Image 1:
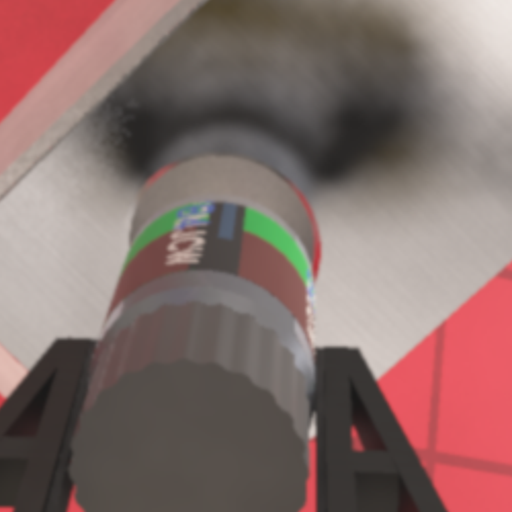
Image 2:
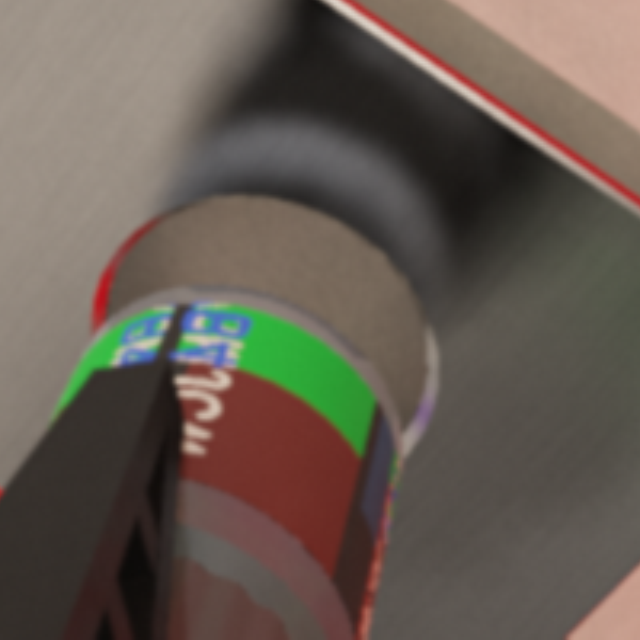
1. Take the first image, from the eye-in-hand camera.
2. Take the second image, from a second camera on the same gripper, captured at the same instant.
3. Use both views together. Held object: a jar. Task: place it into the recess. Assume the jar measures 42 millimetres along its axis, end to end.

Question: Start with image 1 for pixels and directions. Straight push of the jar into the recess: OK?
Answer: Yes. It's lined up and straight, so guide it straight in.
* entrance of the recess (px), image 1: [220, 248]
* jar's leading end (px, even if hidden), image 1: [218, 278]
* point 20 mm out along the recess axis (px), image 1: [209, 317]
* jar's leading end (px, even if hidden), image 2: [240, 415]
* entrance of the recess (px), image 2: [261, 352]
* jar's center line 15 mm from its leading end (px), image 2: [196, 544]
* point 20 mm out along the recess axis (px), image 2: [207, 512]
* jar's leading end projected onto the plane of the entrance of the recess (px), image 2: [262, 348]
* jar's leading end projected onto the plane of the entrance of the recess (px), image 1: [223, 249]
